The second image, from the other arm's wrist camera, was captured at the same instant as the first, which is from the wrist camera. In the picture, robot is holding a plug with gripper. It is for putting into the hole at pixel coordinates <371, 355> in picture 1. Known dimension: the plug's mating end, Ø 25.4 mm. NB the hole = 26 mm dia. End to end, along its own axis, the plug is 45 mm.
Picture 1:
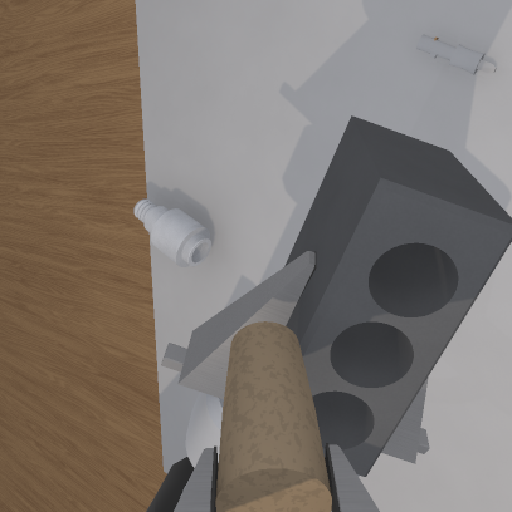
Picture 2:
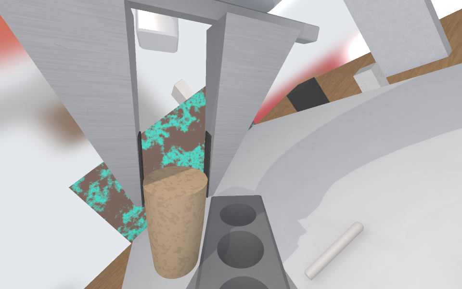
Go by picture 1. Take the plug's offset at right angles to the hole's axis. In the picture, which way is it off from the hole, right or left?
left
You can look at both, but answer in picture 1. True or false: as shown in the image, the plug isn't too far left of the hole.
False
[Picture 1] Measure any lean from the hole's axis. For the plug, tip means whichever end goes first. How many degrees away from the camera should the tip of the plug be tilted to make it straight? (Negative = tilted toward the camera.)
6°
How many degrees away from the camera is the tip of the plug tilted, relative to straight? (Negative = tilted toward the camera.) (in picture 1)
-6°
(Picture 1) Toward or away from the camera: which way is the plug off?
Toward the camera
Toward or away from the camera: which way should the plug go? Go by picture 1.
Away from the camera
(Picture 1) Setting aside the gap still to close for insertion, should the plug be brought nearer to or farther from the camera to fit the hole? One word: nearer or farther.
farther
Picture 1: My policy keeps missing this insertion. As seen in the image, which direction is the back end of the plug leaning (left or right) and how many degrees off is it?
Right, 4 degrees
